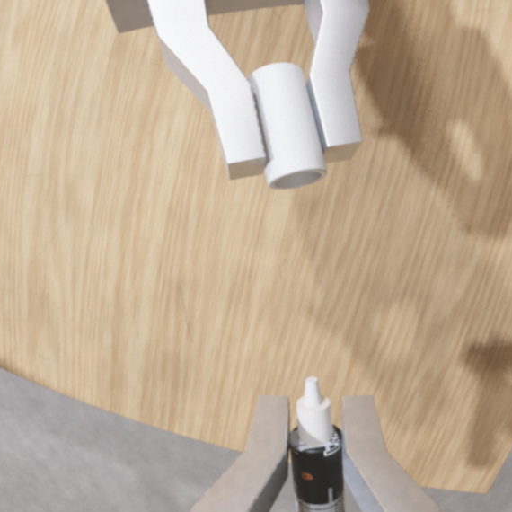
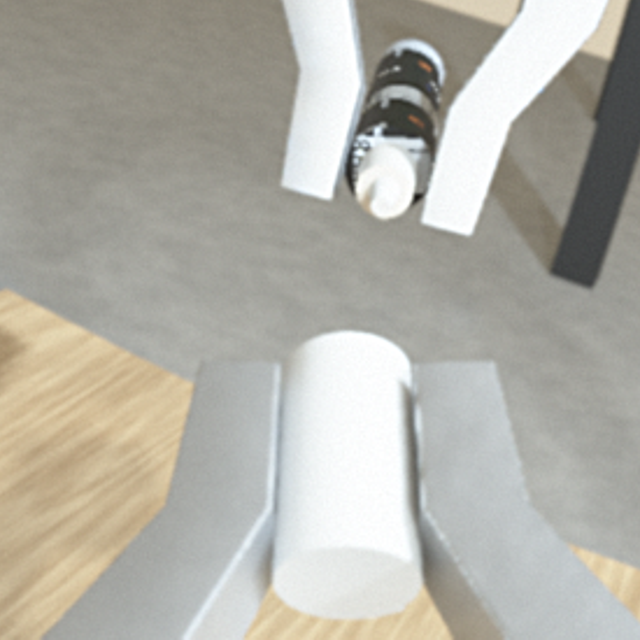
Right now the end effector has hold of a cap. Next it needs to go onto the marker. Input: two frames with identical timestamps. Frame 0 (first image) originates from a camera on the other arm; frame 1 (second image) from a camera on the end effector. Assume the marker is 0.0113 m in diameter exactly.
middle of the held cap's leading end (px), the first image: (297, 180)
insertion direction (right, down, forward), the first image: [0.06, 0.97, 0.24]
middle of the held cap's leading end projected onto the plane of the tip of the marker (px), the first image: (310, 374)
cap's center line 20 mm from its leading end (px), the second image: (347, 497)
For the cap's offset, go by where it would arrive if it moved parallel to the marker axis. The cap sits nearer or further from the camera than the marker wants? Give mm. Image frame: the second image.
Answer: Further, 2.9 mm.
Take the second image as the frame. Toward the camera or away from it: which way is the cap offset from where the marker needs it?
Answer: Away
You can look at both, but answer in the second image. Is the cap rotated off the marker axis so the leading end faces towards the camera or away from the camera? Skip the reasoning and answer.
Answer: towards
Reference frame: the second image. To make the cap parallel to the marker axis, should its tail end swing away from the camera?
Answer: no
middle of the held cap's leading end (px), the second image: (346, 374)
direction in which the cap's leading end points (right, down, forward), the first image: [0.22, 0.97, -0.10]
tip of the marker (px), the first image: (311, 379)
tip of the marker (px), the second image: (380, 206)
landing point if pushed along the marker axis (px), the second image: (379, 221)
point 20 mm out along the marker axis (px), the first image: (307, 318)
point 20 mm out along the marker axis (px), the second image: (372, 247)
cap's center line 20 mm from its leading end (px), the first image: (283, 114)
